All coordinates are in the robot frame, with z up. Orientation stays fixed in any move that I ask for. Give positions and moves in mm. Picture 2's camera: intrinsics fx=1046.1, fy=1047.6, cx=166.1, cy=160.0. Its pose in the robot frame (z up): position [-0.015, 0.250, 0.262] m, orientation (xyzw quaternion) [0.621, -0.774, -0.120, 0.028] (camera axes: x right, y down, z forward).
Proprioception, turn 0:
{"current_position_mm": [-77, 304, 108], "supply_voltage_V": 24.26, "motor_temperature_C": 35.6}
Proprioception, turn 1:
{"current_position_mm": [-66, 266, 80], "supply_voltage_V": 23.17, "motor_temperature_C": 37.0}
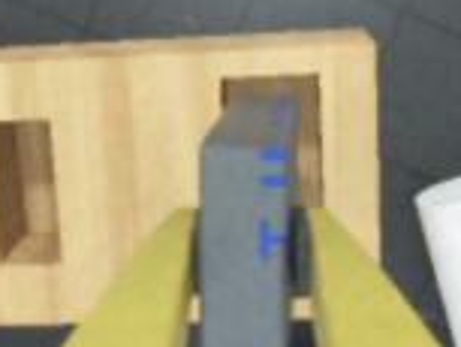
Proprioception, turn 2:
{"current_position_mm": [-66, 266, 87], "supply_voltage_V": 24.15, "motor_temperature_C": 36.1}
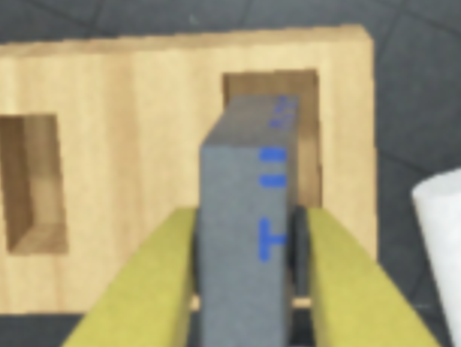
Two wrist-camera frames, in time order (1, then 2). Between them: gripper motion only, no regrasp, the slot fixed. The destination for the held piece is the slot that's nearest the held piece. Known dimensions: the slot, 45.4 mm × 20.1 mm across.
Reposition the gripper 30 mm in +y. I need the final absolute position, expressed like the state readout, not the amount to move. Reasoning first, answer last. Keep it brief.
Now at [-66, 266, 87]
Move by [0, 30, 0]
x: -66 + 0 = -66
y: 266 + 30 = 296
z: 87 + 0 = 87
Answer: [-66, 296, 87]
